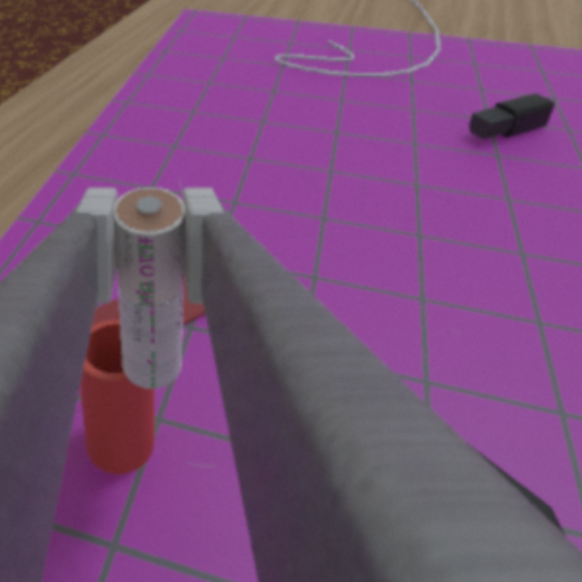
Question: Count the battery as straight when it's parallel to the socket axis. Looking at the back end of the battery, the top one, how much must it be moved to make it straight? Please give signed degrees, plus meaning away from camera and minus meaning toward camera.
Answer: +4°
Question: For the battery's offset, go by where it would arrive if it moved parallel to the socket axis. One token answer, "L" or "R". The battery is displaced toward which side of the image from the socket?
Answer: R
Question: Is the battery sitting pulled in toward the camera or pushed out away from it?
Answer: Pulled in toward the camera, 8.2 mm.
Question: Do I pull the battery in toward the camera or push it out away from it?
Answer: Push it out away from the camera, 8.2 mm.
